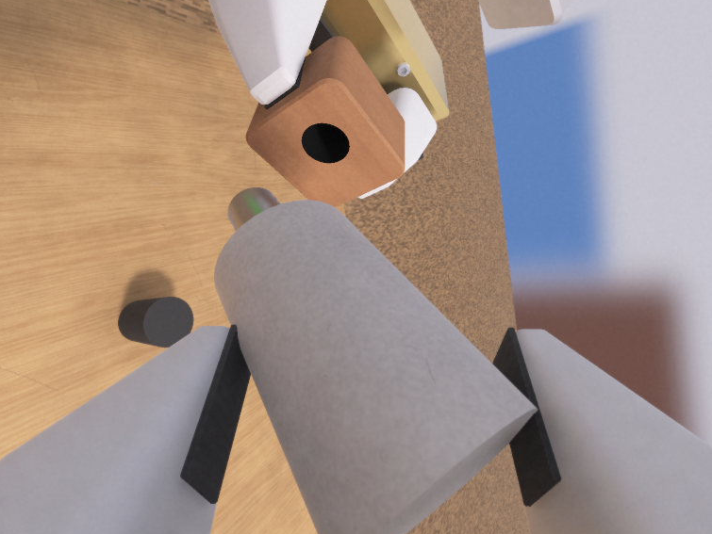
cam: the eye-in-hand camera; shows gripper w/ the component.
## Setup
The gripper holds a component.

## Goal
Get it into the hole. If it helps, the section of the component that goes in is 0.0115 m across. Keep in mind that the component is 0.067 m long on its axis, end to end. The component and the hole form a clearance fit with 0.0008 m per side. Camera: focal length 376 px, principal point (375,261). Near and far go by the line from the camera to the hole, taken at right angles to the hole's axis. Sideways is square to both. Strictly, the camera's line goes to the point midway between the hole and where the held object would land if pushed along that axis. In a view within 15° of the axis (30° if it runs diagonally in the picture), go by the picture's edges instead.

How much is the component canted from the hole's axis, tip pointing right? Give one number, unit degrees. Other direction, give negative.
-31

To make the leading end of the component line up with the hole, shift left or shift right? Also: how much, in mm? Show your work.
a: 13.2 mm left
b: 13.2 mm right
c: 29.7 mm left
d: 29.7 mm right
Tip at (252,208), hole at (325,144)
Gap along the axis ≈ 26.2 mm
Pushed straight in, it lands at (275,137)
Its miss has a component of 50.6 px left
Scale that way ≈ 3.84 px/mm
Offset = 50.6 / 3.84 = 13.2 mm
Answer: b

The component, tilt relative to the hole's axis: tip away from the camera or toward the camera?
Away

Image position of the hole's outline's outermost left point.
(302,136)

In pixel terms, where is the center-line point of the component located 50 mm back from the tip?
(370,382)

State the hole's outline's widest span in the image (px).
49 px

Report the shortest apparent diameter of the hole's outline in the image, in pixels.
39 px

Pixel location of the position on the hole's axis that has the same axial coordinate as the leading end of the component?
(311,215)

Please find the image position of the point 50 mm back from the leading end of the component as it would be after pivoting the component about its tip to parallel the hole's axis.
(174,448)

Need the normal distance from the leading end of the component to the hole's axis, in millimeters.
13.6 mm
